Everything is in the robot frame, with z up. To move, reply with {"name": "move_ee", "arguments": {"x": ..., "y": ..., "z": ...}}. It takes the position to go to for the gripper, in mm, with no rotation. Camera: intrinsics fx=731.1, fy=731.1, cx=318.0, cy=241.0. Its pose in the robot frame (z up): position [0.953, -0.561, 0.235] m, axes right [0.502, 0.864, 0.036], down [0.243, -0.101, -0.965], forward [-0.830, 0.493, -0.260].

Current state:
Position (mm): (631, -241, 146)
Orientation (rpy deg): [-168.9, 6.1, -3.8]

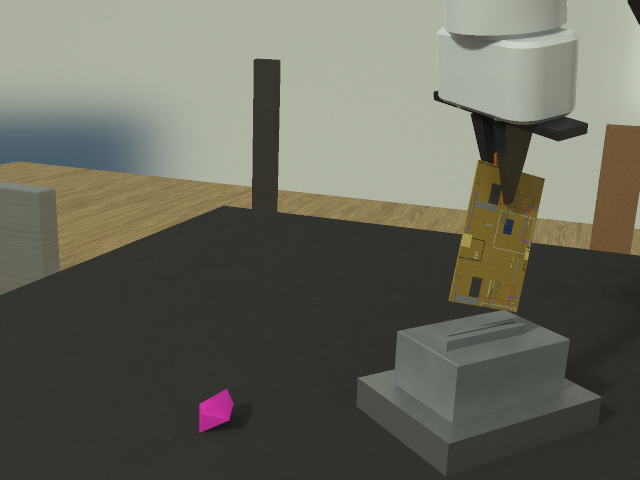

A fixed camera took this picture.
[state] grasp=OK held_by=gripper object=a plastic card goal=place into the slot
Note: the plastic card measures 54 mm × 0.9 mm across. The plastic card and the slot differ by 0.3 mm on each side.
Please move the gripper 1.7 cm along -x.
{"name": "move_ee", "arguments": {"x": 614, "y": -241, "z": 146}}
